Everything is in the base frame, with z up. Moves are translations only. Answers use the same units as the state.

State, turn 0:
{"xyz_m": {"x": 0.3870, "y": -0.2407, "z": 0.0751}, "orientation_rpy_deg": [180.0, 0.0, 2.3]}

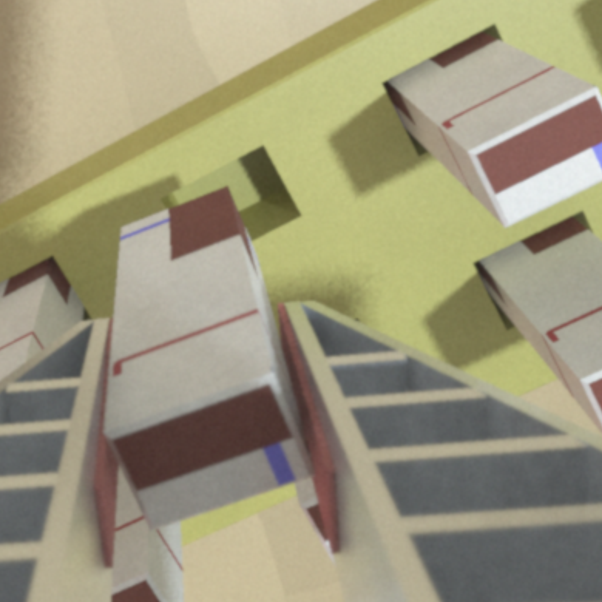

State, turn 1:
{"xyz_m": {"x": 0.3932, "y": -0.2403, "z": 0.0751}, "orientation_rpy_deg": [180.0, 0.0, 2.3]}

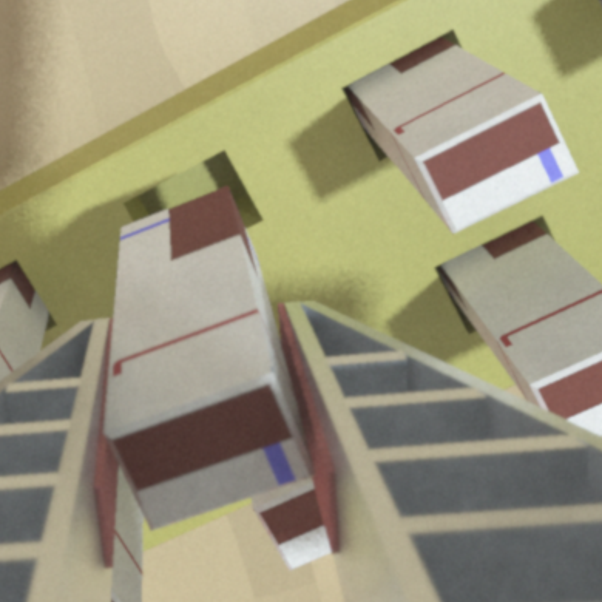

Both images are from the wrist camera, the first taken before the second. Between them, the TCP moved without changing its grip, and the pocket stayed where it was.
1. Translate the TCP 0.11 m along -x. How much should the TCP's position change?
{"x": -0.1100, "y": 0.0000, "z": 0.0000}
